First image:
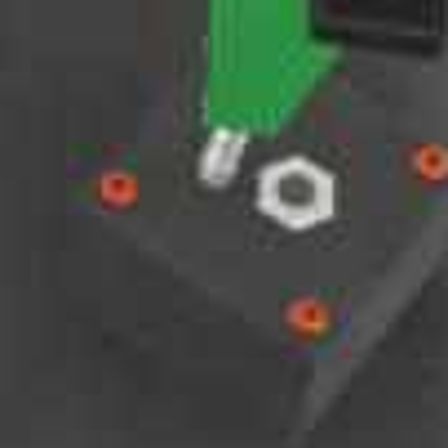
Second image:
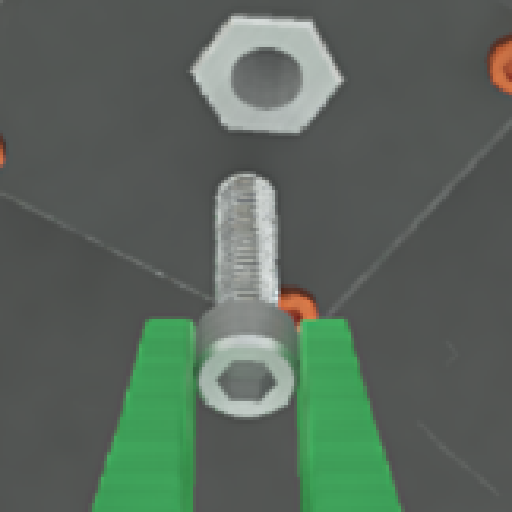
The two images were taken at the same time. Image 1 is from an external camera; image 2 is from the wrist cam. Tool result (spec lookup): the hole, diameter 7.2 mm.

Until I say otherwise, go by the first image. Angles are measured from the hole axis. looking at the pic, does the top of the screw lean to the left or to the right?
right
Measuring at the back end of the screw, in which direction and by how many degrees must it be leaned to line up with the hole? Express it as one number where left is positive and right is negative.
+4°
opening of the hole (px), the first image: (296, 190)
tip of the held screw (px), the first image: (215, 172)
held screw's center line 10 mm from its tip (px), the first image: (226, 141)
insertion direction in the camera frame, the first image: [-0.07, 0.63, 0.77]
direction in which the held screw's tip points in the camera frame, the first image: [-0.15, 0.60, 0.78]
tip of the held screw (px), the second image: (246, 196)
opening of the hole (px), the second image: (266, 79)
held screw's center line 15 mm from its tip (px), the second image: (246, 284)
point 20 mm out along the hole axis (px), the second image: (263, 205)
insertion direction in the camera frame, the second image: [0.06, -0.64, 0.77]
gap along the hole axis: 0.4 mm
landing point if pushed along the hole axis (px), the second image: (246, 194)
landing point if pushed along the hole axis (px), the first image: (215, 173)
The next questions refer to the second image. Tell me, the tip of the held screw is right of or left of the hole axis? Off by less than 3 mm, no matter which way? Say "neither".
neither
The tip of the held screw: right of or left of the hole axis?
left
